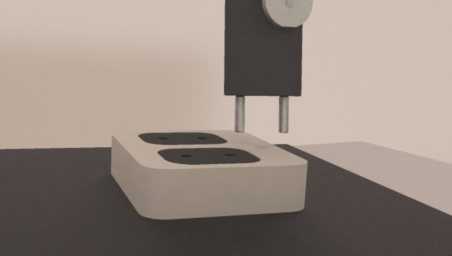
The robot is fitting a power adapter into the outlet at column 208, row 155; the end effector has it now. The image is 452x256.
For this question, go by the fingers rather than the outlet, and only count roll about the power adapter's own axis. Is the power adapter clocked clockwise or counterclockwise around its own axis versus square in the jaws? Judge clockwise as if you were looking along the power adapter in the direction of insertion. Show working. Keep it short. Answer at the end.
Across its leading end, its midline runs from (234, 132) to (288, 132)
Square in the fingers, that would run from (236, 132) to (285, 132)
So it's rolled about 21° clockwise
=> clockwise
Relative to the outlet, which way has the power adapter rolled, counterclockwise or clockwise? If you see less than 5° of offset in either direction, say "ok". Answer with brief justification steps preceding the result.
Across its leading end, its midline runs from (234, 132) to (288, 132)
Matched to the outlet, that would run from (236, 132) to (285, 132)
So it's rolled about 21° clockwise
=> clockwise
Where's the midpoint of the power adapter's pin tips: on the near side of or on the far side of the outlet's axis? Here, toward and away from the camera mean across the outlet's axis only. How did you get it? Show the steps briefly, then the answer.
Leading end at (261, 132), outlet at (208, 155)
Gap along the axis ≈ 7.9 mm
Pushed straight in, it lands at (260, 150)
Its miss has a component of 7.7 px to the far side
Scale that way ≈ 0.47 px/mm
Offset = 7.7 / 0.47 = 16.4 mm
=> far side
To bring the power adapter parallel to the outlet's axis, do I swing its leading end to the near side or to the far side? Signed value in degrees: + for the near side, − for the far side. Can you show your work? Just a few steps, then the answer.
If it were straight, the power adapter would be seen about 81° from end-on
It's seen about 87° from end-on
Its upper end leans 87 - 81 = 6° to the far side, so its leading end points to the near side
=> -6
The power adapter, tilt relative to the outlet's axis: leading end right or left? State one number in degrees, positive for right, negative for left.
2
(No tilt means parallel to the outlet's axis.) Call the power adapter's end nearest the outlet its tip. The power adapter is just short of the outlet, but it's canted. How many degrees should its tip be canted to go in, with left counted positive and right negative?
+2°
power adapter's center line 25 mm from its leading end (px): (262, 74)
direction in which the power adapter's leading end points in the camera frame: [-0.01, 1.00, 0.05]
